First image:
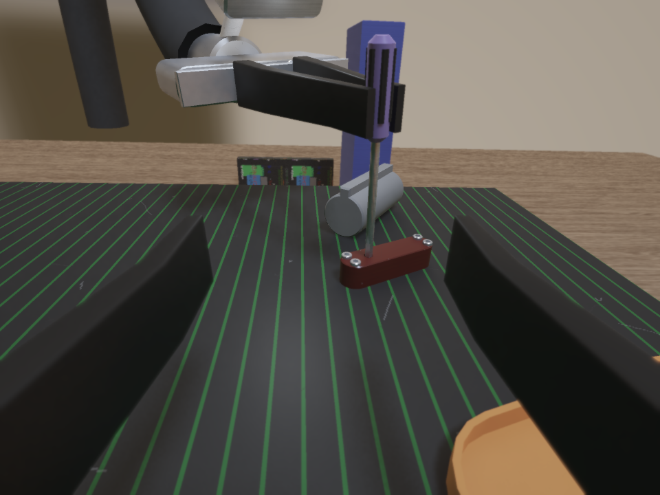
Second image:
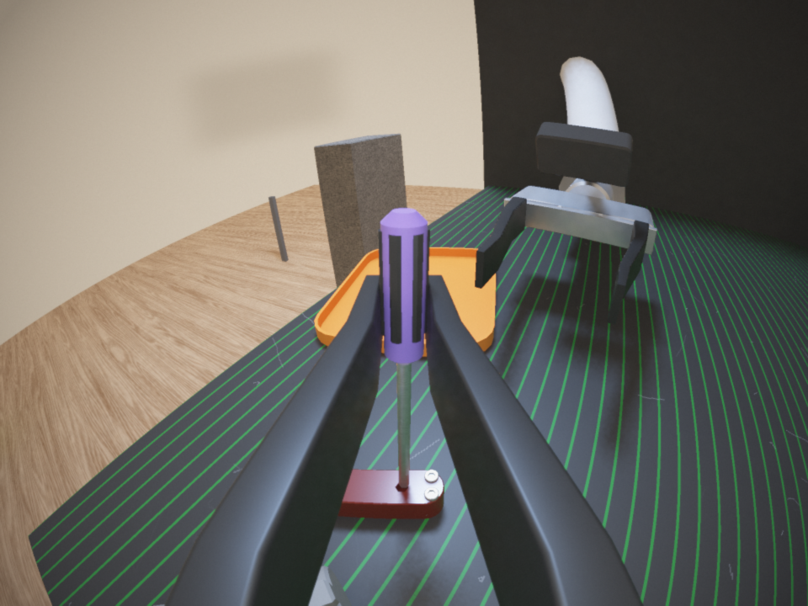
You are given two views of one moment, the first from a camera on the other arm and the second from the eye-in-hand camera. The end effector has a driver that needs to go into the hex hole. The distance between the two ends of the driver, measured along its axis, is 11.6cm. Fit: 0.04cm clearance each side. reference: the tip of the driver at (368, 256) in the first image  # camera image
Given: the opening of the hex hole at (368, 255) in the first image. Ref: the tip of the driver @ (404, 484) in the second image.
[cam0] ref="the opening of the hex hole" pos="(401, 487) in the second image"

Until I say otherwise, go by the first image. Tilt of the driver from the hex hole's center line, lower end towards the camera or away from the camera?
away

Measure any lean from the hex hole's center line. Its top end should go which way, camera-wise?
Away from the camera.

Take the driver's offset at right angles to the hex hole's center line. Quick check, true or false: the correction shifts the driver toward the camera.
False

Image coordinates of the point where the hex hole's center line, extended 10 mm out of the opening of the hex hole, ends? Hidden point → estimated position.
(369, 240)

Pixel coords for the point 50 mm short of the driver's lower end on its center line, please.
(373, 177)

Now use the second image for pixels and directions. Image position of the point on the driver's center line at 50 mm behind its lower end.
(404, 404)

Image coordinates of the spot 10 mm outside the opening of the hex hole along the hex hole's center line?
(399, 475)

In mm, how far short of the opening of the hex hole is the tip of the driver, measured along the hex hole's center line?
0.3 mm

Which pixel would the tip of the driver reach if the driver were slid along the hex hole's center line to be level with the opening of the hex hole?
(404, 484)

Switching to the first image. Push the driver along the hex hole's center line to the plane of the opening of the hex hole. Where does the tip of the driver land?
(368, 256)

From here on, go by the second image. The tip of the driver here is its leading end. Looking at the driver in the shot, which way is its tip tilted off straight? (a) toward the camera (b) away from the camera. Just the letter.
a

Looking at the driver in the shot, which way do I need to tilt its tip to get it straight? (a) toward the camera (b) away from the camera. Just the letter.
b
